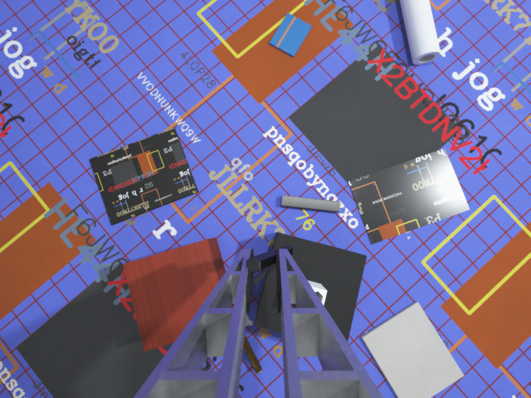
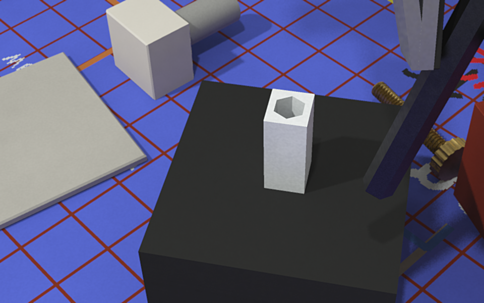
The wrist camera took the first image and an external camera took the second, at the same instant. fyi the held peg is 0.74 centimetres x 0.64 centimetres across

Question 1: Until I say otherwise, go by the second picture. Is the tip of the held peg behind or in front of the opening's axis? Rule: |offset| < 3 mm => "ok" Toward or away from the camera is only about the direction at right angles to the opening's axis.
in front
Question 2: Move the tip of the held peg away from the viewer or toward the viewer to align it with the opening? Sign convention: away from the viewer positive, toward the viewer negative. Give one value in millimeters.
25.1
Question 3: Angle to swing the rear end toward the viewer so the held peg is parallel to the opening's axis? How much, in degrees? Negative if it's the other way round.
5
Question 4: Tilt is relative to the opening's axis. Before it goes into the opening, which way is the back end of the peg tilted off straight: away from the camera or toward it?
The back end is tilted 5° away from the camera.
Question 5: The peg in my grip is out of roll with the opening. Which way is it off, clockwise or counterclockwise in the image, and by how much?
Counterclockwise, by 14°.
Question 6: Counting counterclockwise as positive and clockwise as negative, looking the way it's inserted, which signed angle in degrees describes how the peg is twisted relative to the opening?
14°
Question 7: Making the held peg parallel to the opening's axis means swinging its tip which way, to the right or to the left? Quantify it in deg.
right, 17°
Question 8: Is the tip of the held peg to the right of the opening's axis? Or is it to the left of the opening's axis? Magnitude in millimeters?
right, 21.5 mm
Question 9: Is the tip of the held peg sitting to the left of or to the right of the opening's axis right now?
right
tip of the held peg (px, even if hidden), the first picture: (288, 250)
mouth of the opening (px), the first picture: (316, 297)
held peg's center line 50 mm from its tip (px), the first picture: (262, 261)
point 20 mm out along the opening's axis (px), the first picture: (321, 305)
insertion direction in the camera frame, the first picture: [0.00, 0.11, 0.99]
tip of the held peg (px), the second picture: (376, 188)
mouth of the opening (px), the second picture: (289, 107)
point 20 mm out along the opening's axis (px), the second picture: (290, 43)
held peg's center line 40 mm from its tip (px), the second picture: (455, 48)
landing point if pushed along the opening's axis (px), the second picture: (376, 191)
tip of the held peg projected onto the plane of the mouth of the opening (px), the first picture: (287, 250)
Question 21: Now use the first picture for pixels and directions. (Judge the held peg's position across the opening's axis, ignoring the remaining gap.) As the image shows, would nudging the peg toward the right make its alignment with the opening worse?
No
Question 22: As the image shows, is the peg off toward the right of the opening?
No
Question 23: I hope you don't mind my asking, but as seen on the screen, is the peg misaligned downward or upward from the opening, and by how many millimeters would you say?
Upward, 28.2 mm
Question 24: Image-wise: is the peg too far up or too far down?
Too far up
